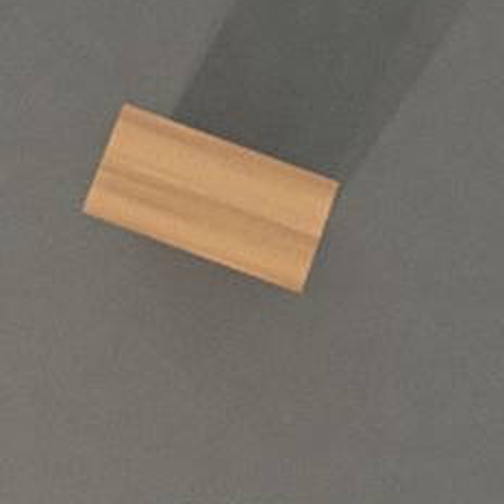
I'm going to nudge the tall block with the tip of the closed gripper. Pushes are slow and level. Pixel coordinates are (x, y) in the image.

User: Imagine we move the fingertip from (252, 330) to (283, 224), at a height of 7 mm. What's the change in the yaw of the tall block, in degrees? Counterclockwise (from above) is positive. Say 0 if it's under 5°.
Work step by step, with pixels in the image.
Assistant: In the image, it goes mostly up.
The center of mass is at (214, 207). Projected to the push's height, it's at (216, 213).
The push's line passes right of the center of mass.
Pushing up, right of the center of mass, turns it counterclockwise.
Answer: 20
